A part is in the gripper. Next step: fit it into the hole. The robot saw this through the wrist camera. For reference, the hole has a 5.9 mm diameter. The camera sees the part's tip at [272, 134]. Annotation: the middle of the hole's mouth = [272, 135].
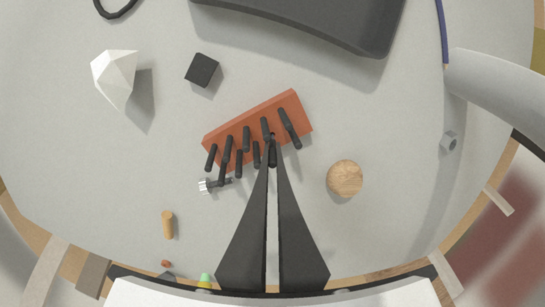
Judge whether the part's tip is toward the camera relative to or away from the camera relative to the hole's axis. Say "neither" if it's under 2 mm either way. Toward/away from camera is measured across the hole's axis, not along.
neither
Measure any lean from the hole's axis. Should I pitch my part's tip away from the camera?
No.
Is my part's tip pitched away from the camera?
Yes.
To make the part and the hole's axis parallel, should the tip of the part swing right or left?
left
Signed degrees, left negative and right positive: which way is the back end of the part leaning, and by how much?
-6°
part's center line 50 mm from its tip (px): [272, 163]
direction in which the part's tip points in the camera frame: [0.00, -0.46, 0.89]
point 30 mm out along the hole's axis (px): [276, 151]
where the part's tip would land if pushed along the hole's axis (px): [272, 134]
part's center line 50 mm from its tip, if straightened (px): [281, 166]
